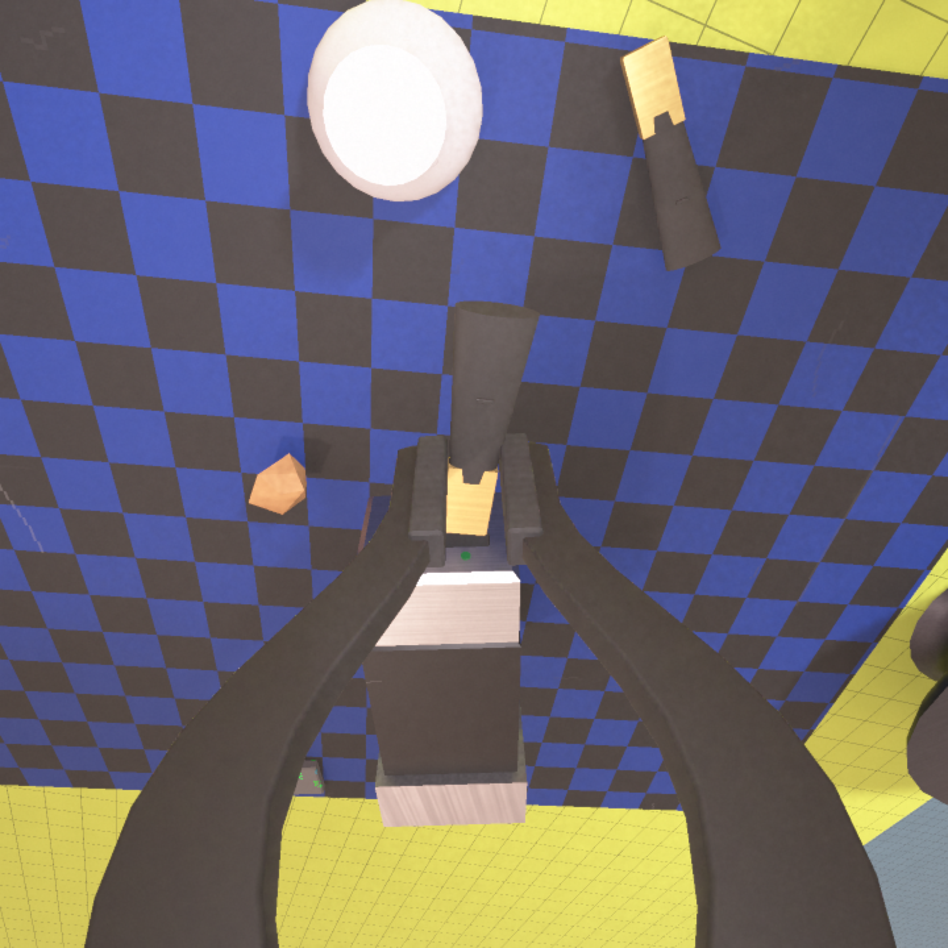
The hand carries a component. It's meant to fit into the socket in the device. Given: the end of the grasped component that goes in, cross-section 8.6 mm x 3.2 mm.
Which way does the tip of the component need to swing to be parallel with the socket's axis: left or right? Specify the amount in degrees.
9° right
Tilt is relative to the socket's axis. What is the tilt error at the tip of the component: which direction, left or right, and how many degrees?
Left, 9°
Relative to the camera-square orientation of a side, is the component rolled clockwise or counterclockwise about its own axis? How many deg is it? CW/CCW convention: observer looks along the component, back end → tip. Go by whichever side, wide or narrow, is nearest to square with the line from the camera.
6° counterclockwise
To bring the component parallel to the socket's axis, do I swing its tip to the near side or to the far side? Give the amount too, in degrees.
2° to the near side
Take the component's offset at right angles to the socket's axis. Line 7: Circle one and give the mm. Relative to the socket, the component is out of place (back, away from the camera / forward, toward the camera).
Forward, toward the camera, 5.1 mm
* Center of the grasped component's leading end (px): (463, 528)
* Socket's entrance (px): (465, 539)
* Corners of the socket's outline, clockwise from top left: (441, 533), (489, 532), (490, 546), (441, 547)
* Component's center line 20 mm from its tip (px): (477, 440)
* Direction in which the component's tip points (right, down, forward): [-0.13, 0.79, 0.60]
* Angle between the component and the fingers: 88°
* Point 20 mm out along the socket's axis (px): (462, 457)
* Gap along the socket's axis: 7.3 mm
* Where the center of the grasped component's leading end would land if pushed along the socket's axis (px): (464, 557)
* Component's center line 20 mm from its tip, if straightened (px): (459, 437)
